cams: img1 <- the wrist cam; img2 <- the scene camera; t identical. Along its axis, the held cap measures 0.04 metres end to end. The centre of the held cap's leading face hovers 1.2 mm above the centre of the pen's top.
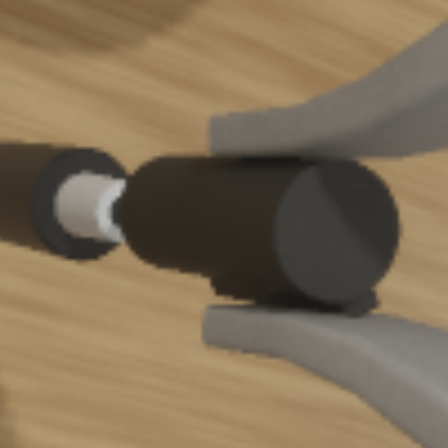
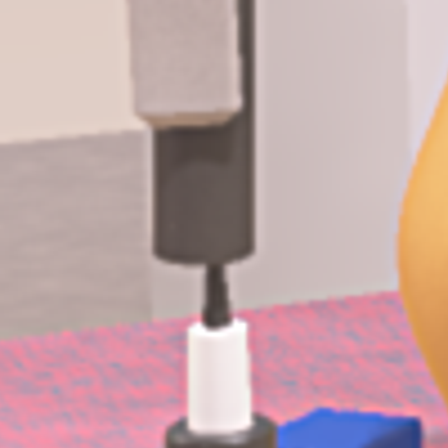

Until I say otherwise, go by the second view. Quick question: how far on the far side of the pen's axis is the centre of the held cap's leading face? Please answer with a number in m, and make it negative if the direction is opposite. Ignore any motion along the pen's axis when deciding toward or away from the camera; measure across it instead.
-0.0006
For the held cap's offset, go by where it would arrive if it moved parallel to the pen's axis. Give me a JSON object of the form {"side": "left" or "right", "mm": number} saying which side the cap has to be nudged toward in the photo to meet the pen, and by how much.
{"side": "right", "mm": 1.4}
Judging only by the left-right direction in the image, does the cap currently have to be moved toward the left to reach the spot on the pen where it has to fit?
No
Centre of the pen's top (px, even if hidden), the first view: [154, 217]
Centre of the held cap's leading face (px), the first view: [170, 212]
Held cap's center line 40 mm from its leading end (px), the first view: [338, 230]
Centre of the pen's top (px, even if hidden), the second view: [215, 261]
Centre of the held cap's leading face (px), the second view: [203, 254]
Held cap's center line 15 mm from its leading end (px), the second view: [204, 141]
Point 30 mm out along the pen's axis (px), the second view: [207, 34]
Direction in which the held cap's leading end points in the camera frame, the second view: [-0.02, 1.00, 0.08]
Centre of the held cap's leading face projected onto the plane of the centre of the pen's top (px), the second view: [203, 263]
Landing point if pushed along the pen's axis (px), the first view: [166, 211]
